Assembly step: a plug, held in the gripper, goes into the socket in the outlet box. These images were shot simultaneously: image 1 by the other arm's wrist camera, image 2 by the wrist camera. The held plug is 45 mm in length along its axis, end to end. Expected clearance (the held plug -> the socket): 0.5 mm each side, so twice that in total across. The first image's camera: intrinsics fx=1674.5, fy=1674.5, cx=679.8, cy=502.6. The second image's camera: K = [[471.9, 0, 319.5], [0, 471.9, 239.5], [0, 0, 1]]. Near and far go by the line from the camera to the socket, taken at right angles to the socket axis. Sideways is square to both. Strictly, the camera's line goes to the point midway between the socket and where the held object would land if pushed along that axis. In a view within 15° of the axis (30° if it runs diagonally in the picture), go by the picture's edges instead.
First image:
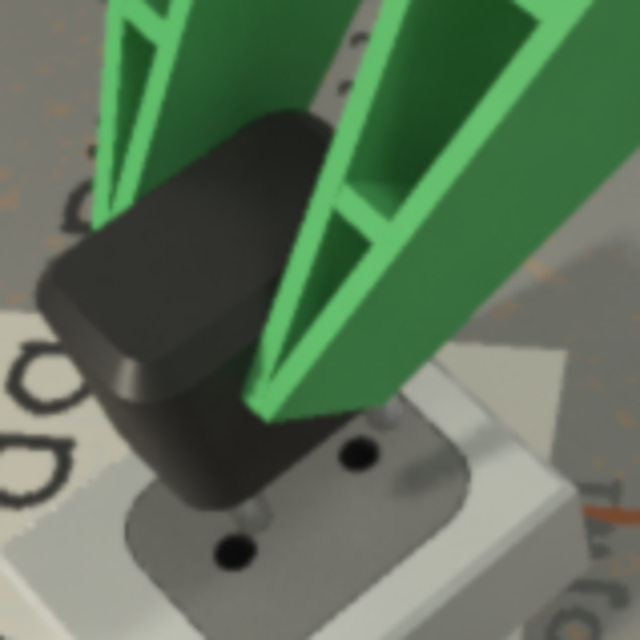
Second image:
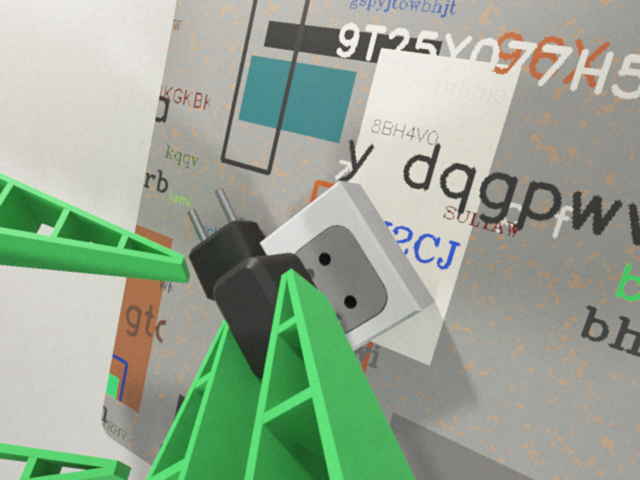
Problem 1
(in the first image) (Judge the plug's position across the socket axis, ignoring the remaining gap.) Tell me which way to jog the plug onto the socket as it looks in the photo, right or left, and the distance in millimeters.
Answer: Left, 4.1 millimeters
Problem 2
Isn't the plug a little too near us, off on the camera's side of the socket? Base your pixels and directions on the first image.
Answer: Yes
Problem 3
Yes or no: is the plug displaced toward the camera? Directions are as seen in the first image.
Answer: Yes
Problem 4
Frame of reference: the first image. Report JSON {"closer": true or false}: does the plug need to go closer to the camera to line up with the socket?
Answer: {"closer": false}
